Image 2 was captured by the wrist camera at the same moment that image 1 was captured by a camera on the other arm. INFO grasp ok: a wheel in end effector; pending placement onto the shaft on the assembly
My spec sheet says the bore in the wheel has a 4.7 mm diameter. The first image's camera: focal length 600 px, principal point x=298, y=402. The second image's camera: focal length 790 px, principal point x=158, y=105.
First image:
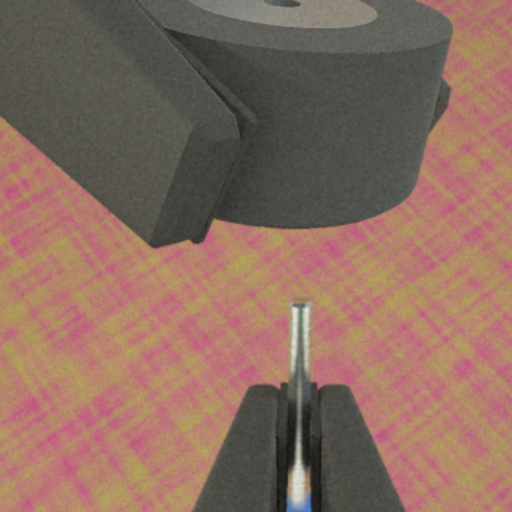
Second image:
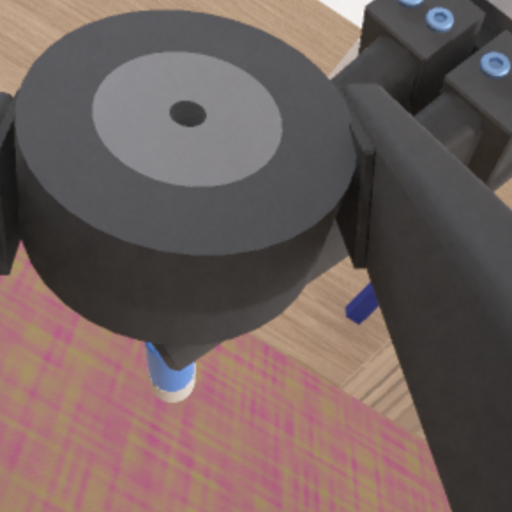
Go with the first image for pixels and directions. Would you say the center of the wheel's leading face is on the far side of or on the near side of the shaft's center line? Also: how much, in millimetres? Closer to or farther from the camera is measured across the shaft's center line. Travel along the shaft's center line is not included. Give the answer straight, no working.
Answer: far side, 1.4 mm
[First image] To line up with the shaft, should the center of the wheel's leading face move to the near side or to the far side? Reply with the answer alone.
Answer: near side
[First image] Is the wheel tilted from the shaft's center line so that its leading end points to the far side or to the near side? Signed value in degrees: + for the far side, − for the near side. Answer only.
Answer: 13
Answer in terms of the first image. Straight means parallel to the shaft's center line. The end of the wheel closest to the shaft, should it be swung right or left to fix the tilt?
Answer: It should be swung right.
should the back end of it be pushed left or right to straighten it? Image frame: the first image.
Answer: left
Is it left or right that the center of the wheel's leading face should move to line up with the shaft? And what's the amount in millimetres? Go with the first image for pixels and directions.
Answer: right, 4.4 mm
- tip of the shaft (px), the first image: x=300, y=300
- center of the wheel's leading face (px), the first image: x=272, y=159
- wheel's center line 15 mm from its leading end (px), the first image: x=279, y=44
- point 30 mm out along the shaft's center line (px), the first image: x=303, y=94
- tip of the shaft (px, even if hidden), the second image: x=163, y=246
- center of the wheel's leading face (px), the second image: x=170, y=211
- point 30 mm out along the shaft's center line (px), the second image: x=157, y=153
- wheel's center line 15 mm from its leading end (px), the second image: x=183, y=139
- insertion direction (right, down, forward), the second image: [0.03, 0.57, 0.82]
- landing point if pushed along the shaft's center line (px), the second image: x=172, y=271
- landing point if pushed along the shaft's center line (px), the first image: x=273, y=297
